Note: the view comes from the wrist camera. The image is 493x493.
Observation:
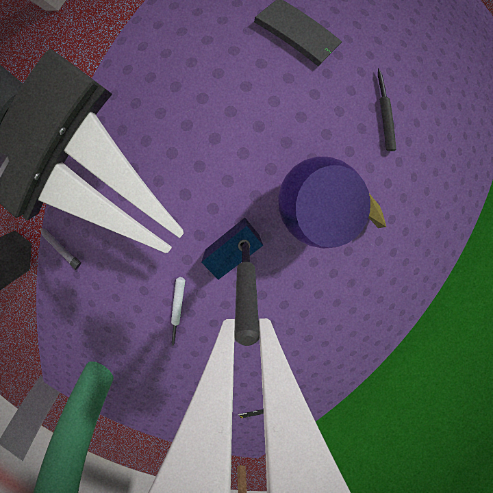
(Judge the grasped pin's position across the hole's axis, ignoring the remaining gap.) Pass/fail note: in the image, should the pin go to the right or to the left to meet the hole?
To the left
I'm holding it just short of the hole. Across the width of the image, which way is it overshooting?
To the right.
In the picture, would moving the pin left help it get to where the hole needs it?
Yes
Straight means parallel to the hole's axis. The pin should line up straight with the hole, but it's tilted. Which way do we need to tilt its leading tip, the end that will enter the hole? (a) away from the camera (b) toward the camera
a
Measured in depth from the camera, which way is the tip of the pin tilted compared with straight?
Toward the camera
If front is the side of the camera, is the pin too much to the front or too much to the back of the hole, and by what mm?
Too much to the front, 6.8 mm.
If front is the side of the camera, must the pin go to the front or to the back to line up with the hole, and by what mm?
To the back, 6.8 mm.
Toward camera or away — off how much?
6.8 mm toward the camera.
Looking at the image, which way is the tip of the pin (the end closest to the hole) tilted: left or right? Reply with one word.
right
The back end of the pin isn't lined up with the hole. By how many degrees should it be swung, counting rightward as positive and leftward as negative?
+4°
